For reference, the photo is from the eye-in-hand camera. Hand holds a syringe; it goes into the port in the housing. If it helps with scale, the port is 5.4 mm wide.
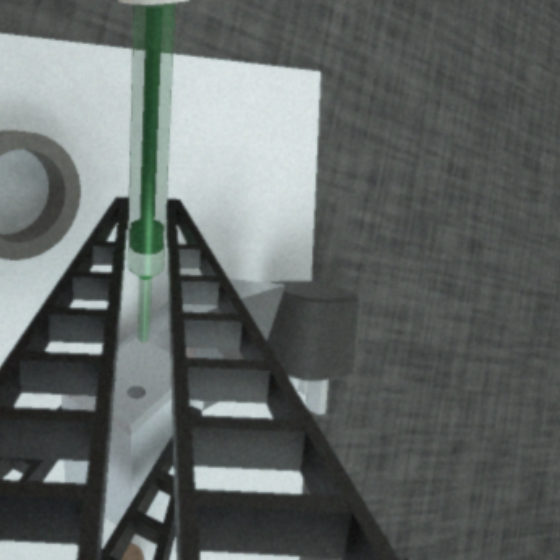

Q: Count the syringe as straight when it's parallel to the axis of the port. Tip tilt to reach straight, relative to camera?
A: 2° toward the camera.
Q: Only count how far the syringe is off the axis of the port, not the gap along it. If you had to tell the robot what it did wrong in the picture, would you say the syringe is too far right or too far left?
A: I'd say it's too far right.
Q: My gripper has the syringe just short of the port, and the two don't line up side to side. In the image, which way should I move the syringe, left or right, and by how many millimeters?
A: Left, 2 mm
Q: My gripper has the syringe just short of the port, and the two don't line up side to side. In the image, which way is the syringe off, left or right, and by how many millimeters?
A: Right, 2 mm
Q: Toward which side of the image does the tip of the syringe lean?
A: Left
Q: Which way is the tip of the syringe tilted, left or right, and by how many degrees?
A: Left, 2 degrees
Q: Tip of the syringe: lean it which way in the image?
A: Right
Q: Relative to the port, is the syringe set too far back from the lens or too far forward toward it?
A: Too far back from the lens, 1 mm.
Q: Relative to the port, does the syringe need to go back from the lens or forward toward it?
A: Forward toward the lens, 1 mm.
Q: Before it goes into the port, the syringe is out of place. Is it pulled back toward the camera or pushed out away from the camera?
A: Pushed out
